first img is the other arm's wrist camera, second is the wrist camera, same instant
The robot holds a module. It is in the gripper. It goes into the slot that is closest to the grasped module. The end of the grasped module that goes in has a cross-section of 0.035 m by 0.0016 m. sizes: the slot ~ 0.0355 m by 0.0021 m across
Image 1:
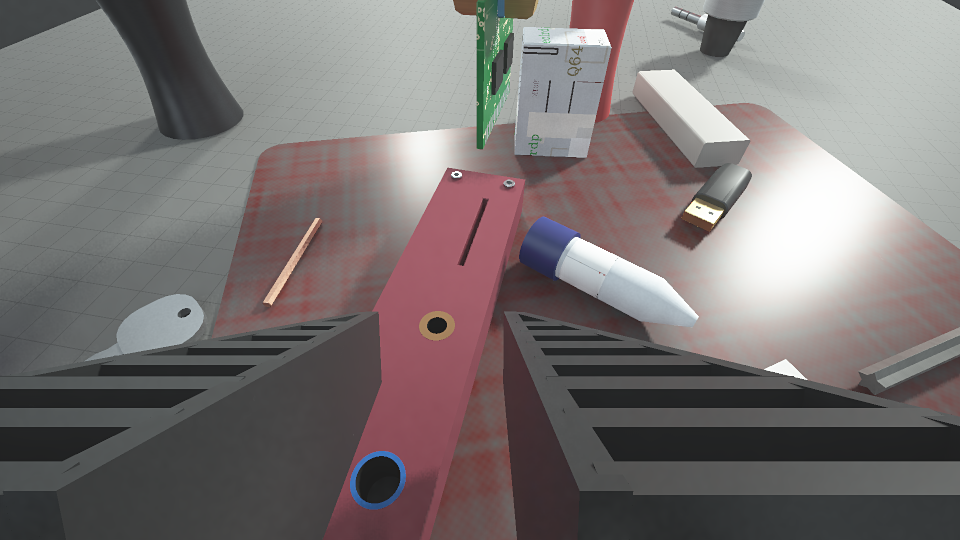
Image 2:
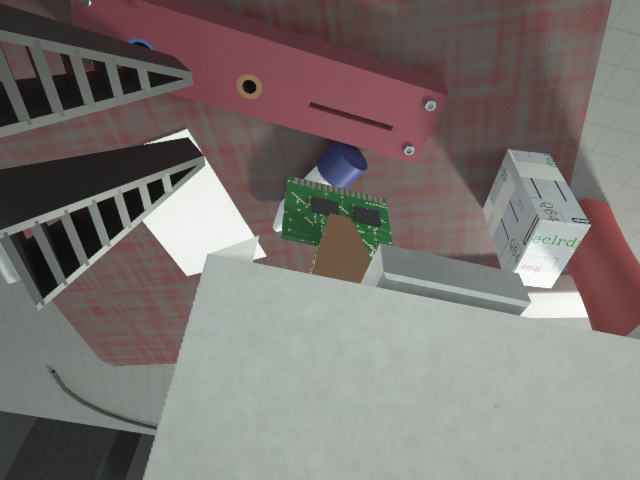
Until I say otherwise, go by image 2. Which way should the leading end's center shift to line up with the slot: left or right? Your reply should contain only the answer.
Right

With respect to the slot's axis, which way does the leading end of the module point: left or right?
Left

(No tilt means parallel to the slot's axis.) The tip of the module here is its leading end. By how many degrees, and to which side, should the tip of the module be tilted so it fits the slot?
3° to the right

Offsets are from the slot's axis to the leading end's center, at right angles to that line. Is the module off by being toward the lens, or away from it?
Away from the lens, 5.3 mm.

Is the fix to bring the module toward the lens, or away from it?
Toward the lens, 5.3 mm.

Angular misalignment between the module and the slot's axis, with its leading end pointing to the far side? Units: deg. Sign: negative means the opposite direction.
0
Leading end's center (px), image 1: (494, 118)
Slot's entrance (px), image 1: (473, 229)
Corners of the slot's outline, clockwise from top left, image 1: (482, 198), (488, 199), (463, 265), (457, 264)
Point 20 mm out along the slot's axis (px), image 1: (474, 181)
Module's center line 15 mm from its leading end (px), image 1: (496, 59)
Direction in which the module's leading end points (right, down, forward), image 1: [-0.01, 0.72, 0.70]
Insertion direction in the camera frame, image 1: [-0.02, 0.68, 0.73]
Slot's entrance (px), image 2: (351, 116)
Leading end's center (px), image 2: (337, 188)
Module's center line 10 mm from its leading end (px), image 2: (337, 206)
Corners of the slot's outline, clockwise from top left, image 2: (309, 102), (392, 126), (391, 130), (308, 106)
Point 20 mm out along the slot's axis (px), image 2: (350, 141)
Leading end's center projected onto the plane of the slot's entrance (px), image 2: (341, 128)
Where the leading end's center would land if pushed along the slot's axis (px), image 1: (489, 236)

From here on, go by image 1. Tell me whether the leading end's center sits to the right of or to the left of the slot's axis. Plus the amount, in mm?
5.5 mm right

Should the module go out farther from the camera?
Yes

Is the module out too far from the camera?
No

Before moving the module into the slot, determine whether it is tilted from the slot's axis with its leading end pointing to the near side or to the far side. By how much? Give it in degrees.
3 degrees to the near side

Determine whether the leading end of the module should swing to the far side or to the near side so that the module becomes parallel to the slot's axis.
Far side
